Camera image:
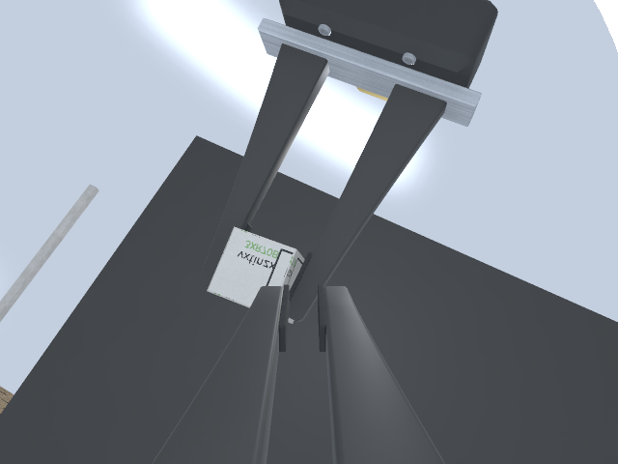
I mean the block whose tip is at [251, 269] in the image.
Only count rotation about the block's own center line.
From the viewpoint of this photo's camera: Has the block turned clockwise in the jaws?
no
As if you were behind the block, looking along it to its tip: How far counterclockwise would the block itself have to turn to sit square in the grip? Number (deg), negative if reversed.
5
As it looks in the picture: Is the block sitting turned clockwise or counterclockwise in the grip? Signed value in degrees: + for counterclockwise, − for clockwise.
5
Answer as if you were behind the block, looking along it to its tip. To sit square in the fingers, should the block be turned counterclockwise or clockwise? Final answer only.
counterclockwise
